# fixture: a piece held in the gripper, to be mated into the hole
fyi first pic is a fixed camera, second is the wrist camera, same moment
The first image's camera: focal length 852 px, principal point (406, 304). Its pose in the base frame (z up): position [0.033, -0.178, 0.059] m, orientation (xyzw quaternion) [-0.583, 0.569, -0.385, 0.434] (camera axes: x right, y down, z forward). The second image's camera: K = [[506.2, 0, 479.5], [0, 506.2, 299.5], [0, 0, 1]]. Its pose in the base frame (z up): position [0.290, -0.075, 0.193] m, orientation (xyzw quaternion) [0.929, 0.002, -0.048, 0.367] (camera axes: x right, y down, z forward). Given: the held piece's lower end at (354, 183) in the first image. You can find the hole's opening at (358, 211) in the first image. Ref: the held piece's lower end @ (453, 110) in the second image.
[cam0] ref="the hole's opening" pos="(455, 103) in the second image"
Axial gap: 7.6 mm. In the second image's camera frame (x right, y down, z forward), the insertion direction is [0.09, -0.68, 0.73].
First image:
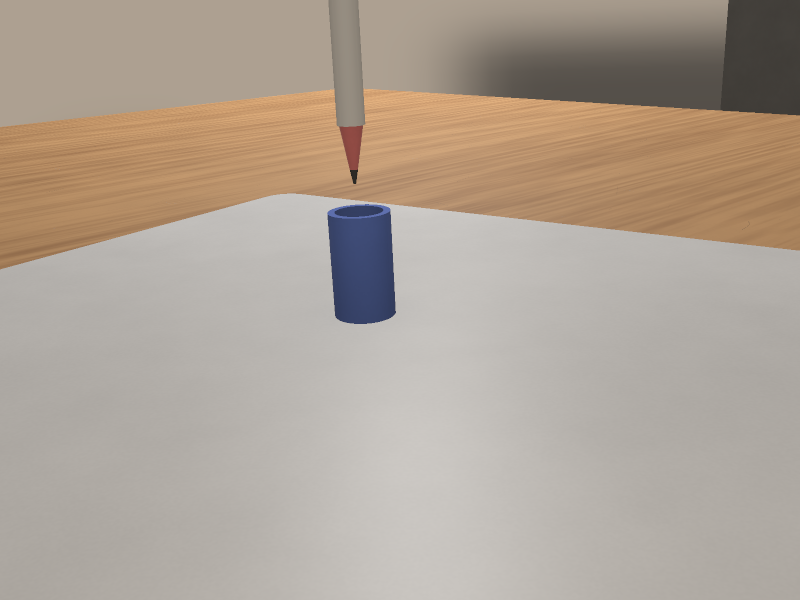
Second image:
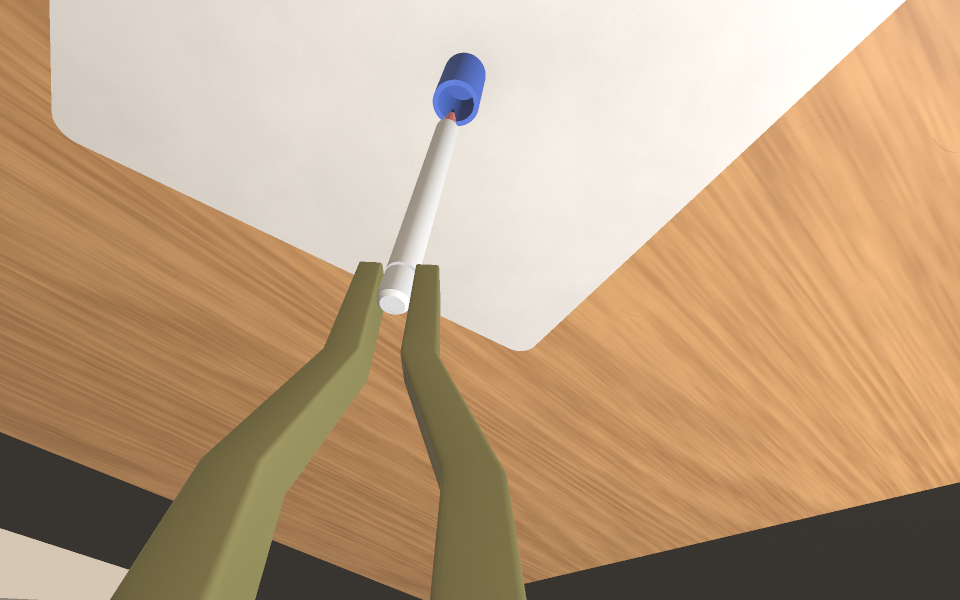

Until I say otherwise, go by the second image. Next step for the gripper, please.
It's lined up and straight, so push it straight in.
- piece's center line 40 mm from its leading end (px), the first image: (345, 30)
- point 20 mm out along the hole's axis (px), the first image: (354, 138)
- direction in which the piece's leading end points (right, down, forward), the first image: [0.04, 0.94, 0.33]
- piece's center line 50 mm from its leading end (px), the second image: (430, 181)
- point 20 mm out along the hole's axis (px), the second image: (448, 126)
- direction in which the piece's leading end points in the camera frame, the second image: [0.09, -0.68, 0.72]
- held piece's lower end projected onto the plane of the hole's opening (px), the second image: (455, 101)
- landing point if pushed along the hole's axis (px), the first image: (356, 211)
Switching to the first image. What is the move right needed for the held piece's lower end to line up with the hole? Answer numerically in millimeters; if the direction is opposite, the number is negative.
0.7
